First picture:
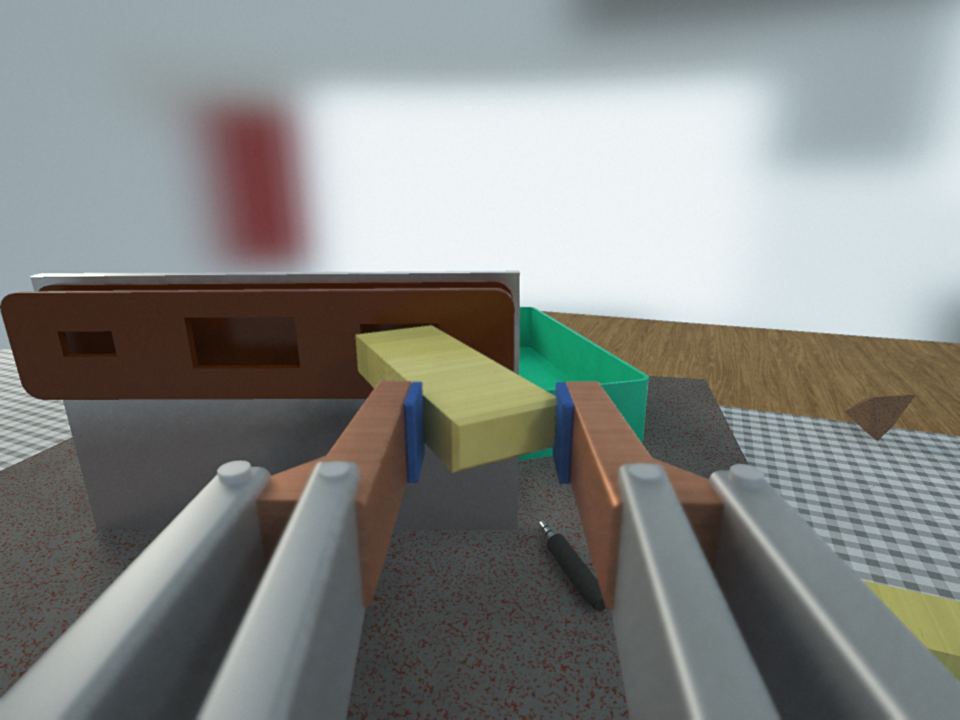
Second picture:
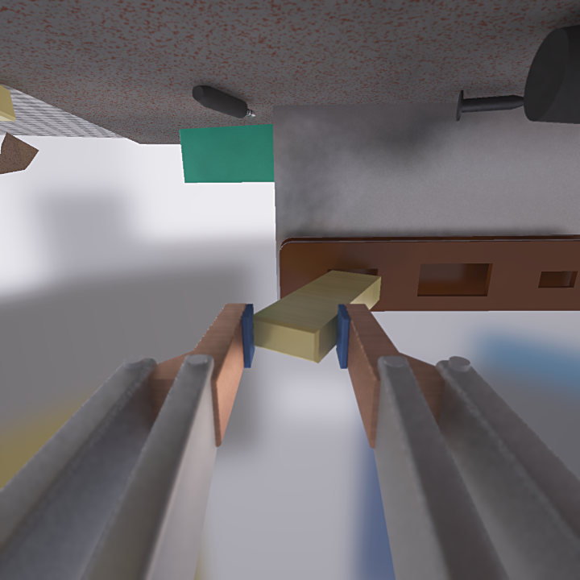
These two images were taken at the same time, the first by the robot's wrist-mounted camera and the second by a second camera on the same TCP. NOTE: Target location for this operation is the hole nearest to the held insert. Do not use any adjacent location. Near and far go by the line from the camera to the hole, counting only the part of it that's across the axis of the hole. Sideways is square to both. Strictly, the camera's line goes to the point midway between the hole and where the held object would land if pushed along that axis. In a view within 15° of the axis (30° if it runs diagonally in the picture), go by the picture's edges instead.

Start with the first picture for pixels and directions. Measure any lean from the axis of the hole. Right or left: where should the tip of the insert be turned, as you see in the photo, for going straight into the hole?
right
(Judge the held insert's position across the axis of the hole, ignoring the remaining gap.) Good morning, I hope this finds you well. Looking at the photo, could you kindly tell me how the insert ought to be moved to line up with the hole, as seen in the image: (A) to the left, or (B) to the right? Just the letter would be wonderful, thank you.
B
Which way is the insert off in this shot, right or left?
It's off to the left.
